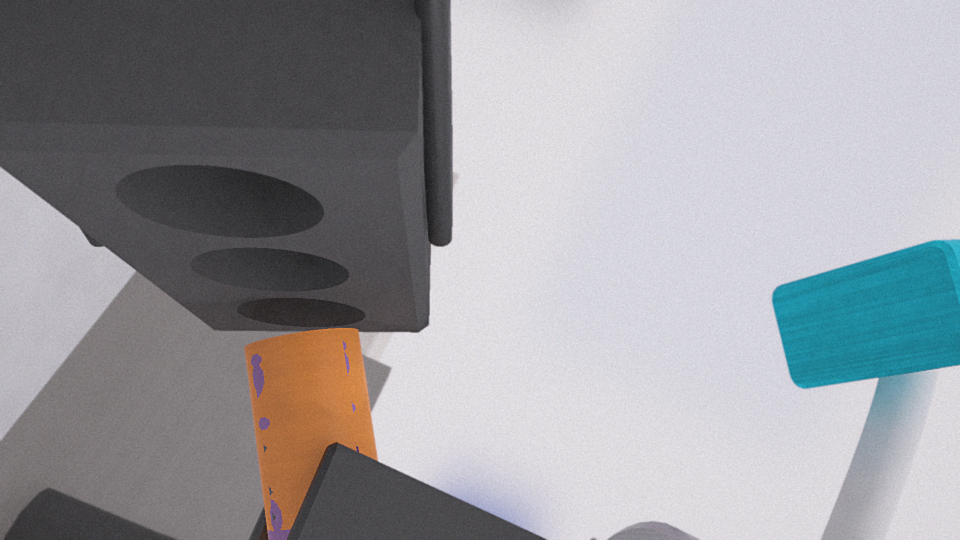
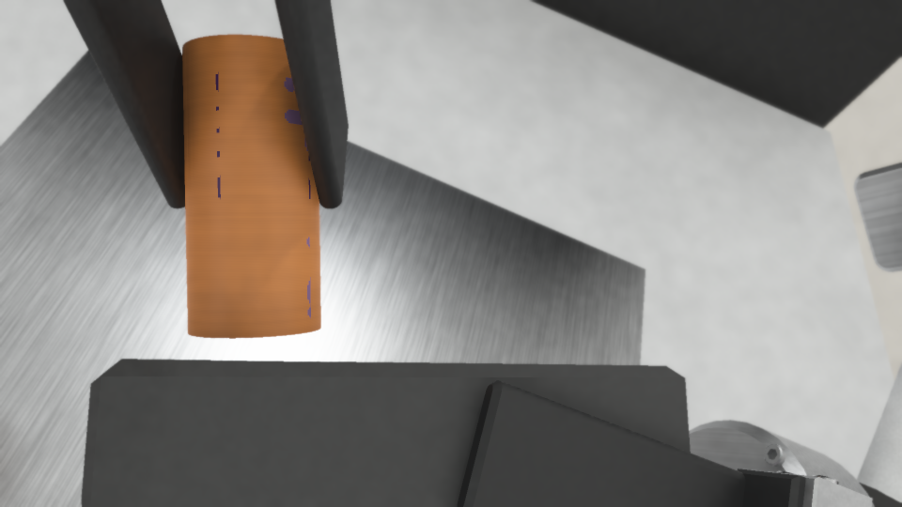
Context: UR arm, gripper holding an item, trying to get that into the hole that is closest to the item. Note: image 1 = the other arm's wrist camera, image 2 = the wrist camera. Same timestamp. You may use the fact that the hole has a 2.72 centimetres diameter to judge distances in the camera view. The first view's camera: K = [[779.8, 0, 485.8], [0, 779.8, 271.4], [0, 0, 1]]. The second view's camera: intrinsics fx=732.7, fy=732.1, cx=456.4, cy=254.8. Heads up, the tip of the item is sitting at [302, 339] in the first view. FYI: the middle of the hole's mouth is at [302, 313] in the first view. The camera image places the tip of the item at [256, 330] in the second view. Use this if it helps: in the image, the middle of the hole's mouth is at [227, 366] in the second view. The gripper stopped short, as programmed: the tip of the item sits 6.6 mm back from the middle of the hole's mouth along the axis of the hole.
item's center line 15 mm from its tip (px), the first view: [312, 411]
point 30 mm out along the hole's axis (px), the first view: [292, 455]
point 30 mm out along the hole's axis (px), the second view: [235, 204]
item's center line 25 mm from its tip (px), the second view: [253, 192]
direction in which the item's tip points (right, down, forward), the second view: [0.01, 1.00, 0.02]
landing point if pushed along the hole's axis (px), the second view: [254, 366]
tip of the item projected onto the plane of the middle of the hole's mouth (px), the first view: [304, 308]
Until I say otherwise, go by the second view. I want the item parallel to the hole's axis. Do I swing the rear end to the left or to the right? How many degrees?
3° right
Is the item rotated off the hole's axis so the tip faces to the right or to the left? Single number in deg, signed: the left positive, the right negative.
-3
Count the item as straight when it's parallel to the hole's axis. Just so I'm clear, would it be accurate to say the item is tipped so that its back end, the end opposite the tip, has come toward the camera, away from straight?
Yes
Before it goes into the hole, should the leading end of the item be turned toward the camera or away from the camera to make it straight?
toward
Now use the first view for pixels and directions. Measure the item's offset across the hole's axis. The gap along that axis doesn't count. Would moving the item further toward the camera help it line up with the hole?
No
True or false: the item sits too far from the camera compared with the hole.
False
